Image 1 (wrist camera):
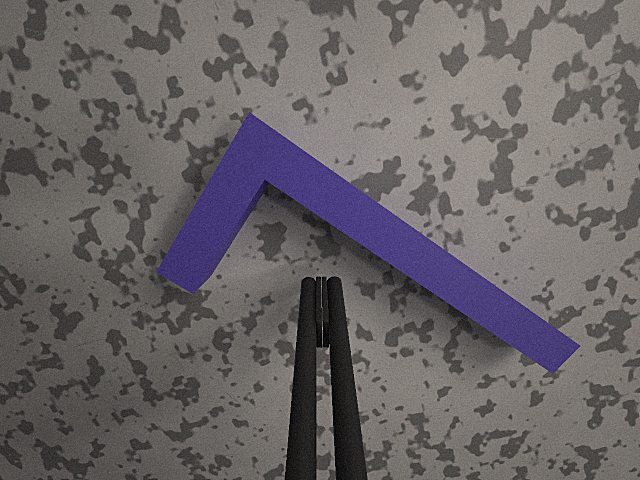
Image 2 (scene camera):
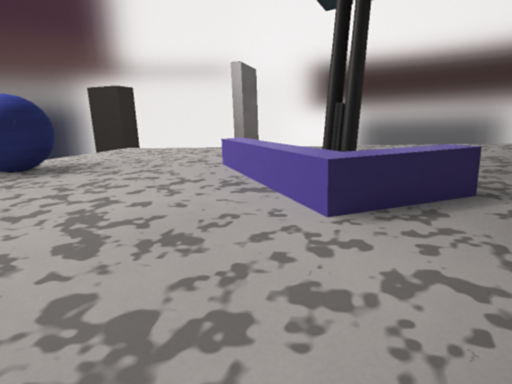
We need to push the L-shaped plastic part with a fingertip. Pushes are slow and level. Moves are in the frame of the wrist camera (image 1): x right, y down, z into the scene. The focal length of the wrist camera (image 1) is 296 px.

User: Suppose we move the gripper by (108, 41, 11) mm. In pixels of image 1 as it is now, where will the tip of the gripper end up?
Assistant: (573, 380)

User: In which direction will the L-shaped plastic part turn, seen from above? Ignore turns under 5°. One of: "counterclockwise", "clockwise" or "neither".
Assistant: neither
